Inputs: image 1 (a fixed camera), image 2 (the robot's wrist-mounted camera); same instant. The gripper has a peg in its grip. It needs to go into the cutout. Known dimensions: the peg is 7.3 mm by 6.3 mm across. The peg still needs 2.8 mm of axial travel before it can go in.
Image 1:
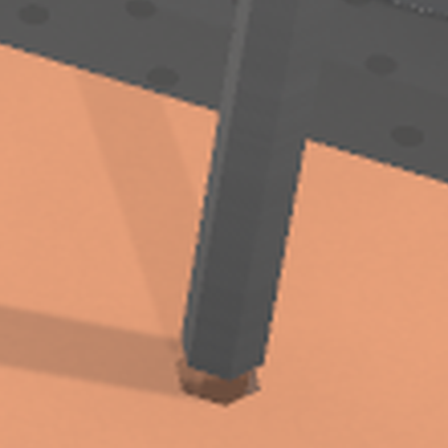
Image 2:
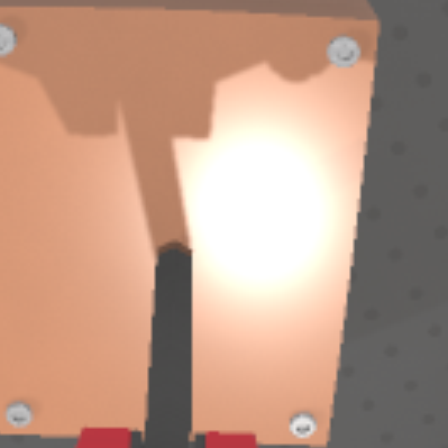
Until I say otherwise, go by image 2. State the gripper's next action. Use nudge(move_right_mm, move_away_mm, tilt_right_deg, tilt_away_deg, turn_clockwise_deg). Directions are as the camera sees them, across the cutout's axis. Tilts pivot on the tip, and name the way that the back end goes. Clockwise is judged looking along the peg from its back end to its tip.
nudge(0.0, 0.0, 0, 0, 0)
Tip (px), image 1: x=221, y=350
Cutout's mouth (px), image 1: x=217, y=375
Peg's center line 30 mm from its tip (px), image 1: x=272, y=73
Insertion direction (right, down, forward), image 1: [0.05, 0.71, 0.71]
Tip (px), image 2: x=173, y=265
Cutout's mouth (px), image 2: x=174, y=258
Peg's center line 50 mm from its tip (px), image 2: x=167, y=436
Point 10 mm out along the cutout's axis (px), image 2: x=172, y=285
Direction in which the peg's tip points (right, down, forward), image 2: [0.01, -0.58, 0.82]
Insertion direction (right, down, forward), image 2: [0.02, -0.58, 0.82]
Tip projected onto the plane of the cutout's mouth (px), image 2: x=174, y=258
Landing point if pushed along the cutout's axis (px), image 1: x=217, y=375
